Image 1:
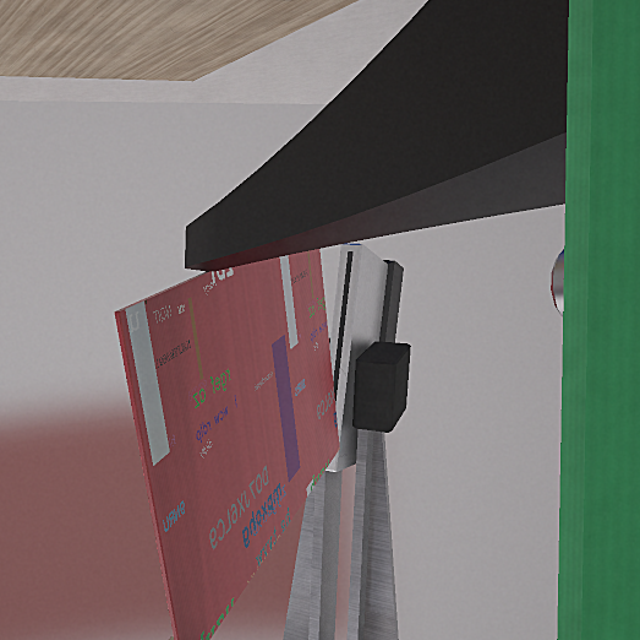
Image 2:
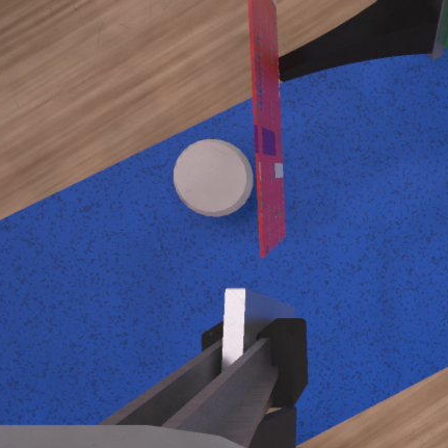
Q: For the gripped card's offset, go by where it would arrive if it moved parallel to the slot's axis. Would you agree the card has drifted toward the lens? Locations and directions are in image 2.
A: No
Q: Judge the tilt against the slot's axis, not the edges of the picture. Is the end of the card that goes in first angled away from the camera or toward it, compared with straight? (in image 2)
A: away
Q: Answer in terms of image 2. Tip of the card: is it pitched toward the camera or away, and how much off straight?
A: Away, 17.8°
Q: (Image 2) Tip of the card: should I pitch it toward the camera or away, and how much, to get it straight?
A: Toward, 17.8°
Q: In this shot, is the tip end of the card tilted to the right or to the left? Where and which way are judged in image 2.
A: It's tilted to the right.
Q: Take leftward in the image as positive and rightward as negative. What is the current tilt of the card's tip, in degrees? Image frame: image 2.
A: -4.5°
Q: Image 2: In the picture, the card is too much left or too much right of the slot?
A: Too much right
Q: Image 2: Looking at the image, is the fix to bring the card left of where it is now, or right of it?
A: The fix is to bring it left.
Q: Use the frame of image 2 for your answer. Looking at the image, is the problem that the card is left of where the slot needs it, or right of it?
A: It's right of it.
